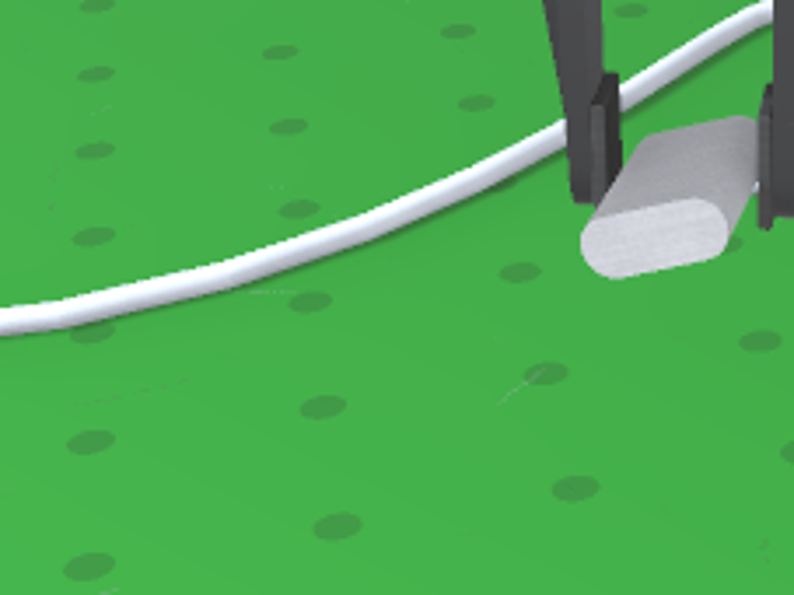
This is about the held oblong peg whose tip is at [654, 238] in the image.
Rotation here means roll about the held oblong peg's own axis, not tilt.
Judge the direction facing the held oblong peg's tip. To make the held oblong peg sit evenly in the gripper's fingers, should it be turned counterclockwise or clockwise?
clockwise
